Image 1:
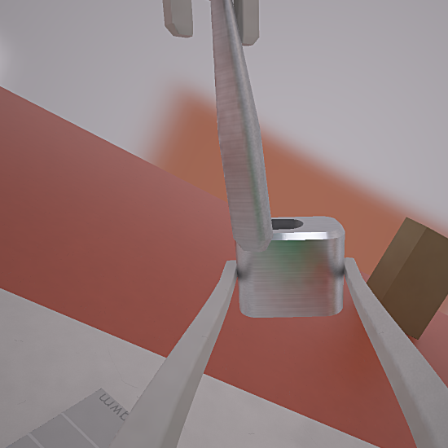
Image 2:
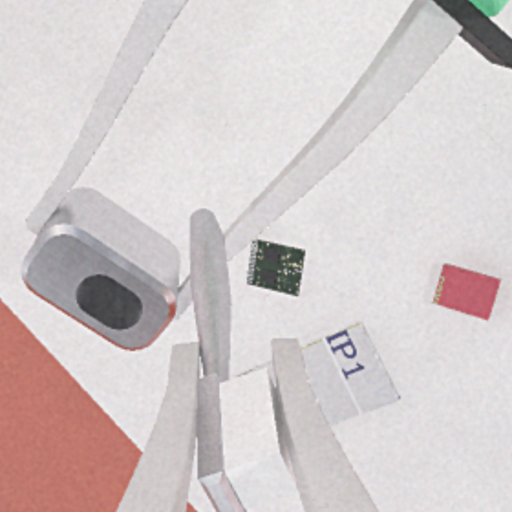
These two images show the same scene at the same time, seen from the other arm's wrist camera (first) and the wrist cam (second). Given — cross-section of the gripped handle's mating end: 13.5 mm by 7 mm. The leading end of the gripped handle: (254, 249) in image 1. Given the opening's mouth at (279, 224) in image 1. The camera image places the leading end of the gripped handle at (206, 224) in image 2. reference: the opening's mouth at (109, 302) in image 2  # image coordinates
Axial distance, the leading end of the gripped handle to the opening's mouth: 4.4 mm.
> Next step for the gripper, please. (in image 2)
Swing the gripped handle's tail end 2 degrees to the left and 6 degrees nearer to the camera, pivoting on its leading end. Turn it 31 degrees anticlockwise, as seen from its tail end. Move the gripped handle 2.3 cm to the left and 3.0 cm further from the camera. Then guide it straight in.
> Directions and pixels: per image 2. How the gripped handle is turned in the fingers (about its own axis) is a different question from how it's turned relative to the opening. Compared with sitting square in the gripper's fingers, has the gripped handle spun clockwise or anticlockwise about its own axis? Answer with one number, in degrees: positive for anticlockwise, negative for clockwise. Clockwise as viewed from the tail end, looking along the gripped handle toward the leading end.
19
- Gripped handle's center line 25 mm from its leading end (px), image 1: (243, 168)
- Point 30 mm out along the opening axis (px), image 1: (277, 151)
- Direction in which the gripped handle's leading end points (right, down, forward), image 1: [0.11, 0.97, 0.21]
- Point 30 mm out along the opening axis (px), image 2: (94, 356)
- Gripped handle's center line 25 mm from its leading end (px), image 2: (209, 270)
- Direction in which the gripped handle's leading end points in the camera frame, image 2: [-0.04, -0.46, 0.89]
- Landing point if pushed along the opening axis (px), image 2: (206, 218)
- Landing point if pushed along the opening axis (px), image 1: (255, 262)
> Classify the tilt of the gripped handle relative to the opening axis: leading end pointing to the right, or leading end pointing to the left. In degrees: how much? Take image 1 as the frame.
5 degrees right
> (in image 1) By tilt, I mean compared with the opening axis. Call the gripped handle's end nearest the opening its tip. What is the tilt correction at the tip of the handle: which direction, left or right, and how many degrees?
Left, 5°
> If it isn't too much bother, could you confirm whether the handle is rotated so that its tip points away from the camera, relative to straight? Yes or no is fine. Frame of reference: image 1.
No
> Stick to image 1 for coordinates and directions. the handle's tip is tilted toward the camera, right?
yes
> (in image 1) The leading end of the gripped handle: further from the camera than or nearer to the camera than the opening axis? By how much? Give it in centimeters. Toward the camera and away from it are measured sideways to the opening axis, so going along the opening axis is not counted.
3.7 cm nearer
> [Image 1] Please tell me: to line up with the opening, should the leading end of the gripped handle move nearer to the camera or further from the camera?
Further
